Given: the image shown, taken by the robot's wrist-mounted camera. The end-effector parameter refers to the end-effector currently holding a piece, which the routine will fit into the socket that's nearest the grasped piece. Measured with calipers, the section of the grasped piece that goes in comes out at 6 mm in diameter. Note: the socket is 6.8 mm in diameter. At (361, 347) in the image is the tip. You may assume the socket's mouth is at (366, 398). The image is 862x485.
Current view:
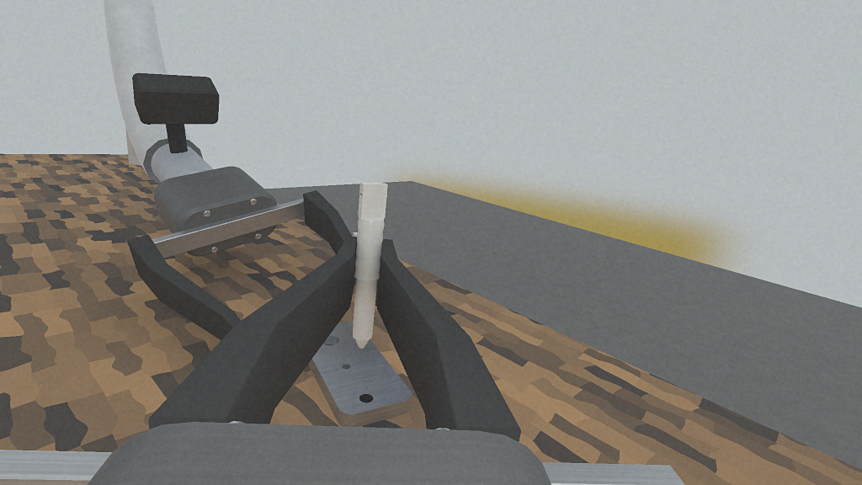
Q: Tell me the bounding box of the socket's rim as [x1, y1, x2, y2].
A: [359, 393, 373, 402]
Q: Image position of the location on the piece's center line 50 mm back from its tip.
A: (369, 246)
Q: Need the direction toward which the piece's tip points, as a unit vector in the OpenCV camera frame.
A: [-0.11, 0.95, 0.30]
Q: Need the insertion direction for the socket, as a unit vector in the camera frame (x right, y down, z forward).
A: [-0.11, 0.95, 0.30]
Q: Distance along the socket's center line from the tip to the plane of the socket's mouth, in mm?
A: 28.9 mm
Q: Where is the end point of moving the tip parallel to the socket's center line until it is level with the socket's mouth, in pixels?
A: (357, 398)
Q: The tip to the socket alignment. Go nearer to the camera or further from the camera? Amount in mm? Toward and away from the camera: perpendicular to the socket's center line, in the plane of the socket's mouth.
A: Further, 0.7 mm
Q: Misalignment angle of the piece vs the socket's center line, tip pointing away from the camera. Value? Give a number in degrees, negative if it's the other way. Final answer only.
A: 0
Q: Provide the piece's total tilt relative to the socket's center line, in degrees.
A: 0°
